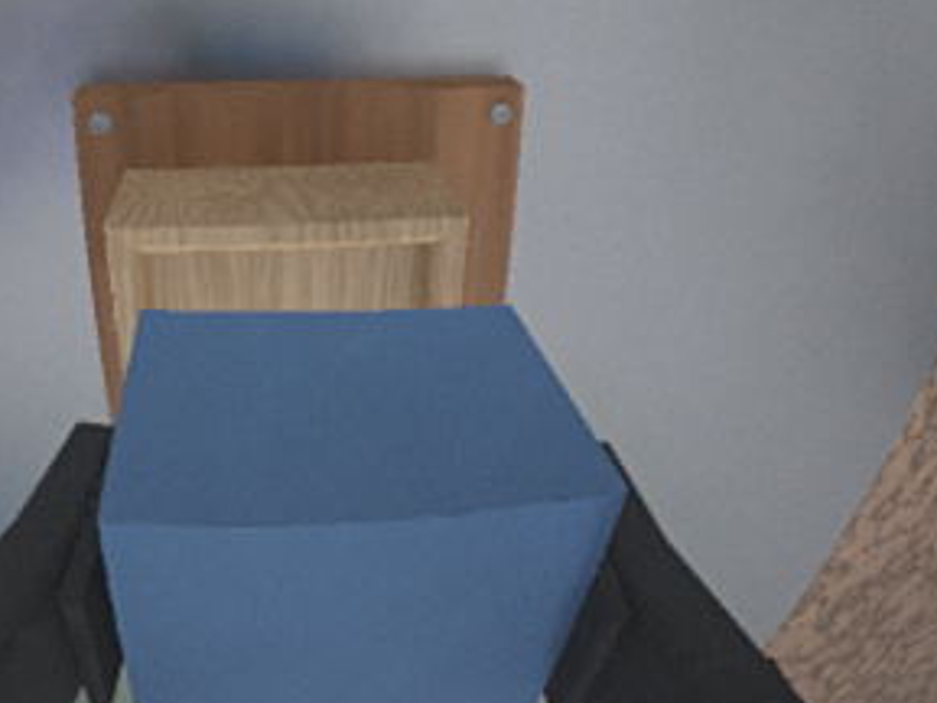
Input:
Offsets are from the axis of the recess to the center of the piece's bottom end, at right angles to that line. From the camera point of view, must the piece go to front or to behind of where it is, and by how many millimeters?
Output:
To behind, 15.2 mm
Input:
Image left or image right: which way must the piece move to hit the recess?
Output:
Image left
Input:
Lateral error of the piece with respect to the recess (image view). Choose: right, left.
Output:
Right
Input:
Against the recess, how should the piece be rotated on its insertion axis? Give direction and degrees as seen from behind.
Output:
Anticlockwise 2°
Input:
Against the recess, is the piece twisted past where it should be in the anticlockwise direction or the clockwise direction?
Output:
clockwise
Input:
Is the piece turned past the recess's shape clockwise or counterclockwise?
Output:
clockwise
